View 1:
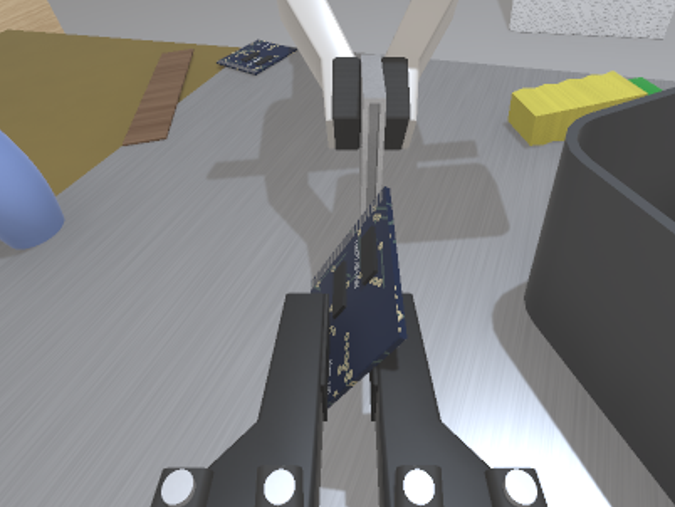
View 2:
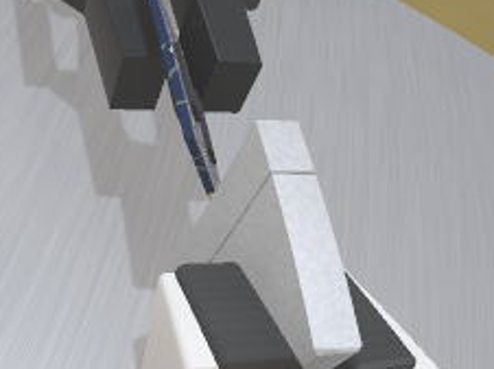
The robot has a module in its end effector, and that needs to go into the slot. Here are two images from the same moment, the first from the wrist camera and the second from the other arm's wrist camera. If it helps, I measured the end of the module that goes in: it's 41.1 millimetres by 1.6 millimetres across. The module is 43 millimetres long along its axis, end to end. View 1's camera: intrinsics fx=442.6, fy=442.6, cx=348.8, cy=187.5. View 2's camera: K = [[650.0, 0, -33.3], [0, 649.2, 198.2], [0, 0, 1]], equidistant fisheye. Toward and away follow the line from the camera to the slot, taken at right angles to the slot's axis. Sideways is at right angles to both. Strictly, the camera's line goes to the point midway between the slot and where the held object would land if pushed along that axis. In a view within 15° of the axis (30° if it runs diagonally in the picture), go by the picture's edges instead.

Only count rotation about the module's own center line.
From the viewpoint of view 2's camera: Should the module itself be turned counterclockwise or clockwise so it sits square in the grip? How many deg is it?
Clockwise, 29°
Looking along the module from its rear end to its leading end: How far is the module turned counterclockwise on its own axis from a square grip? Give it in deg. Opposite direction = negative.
-29
